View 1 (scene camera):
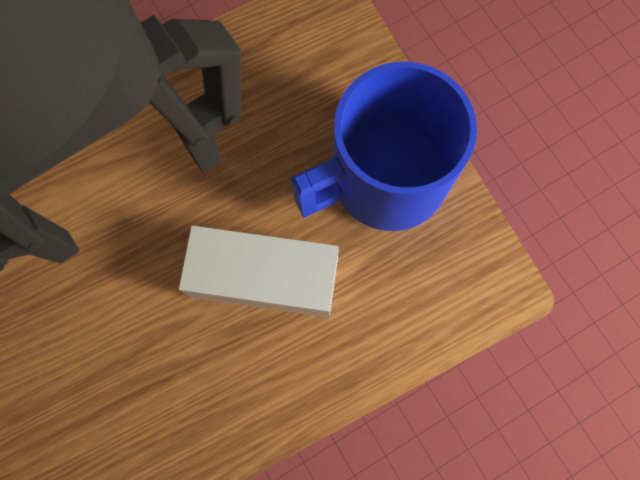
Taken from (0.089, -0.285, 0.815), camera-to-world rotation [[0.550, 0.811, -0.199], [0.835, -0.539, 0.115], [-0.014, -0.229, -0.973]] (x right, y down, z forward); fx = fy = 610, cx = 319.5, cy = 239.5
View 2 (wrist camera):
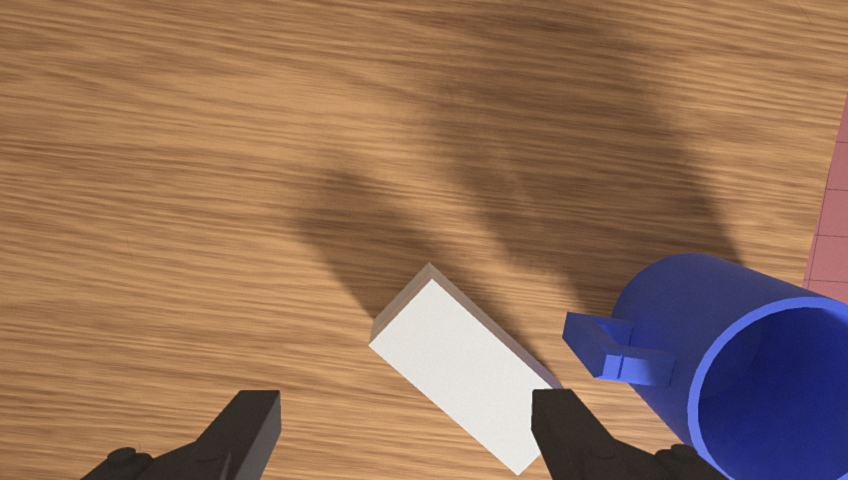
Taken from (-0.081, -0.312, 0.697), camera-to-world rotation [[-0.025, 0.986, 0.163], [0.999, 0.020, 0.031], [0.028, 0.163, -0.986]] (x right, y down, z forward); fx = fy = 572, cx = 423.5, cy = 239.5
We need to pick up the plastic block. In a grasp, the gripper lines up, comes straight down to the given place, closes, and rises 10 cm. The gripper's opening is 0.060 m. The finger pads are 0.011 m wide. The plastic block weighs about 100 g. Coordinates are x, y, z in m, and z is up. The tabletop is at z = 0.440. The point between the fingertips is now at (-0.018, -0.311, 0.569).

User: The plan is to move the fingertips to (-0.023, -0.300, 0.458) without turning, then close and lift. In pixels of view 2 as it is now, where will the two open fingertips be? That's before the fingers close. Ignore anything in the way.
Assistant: (364, 283) and (504, 283)

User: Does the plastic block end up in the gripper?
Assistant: No

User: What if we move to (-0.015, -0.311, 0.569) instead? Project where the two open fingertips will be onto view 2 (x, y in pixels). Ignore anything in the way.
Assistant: (281, 423) and (530, 421)

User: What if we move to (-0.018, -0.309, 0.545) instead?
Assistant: (307, 372) and (521, 371)
